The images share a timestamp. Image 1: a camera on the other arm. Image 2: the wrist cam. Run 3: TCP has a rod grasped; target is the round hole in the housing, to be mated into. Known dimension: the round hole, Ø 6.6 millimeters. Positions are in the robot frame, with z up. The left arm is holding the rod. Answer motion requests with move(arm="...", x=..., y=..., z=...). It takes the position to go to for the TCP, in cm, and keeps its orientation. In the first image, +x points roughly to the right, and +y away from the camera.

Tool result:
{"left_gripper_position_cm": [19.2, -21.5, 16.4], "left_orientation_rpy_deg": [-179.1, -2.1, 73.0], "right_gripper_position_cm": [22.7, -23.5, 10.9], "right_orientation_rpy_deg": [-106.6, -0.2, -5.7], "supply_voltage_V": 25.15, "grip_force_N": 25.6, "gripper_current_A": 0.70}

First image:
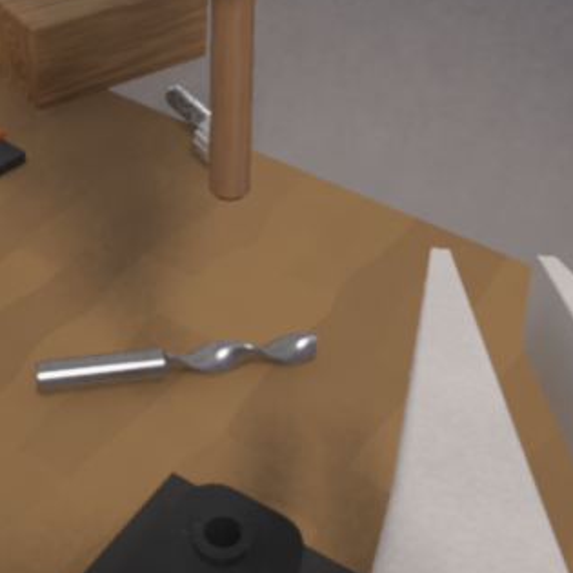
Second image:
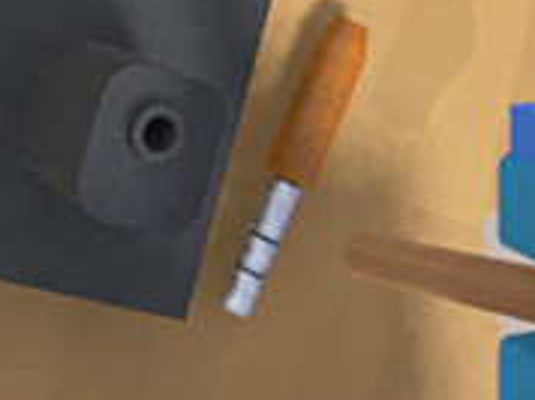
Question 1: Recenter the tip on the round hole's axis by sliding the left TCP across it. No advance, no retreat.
move(arm="left", x=19.4, y=-21.5, z=16.4)
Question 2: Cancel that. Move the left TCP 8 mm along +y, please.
move(arm="left", x=19.2, y=-20.7, z=16.4)
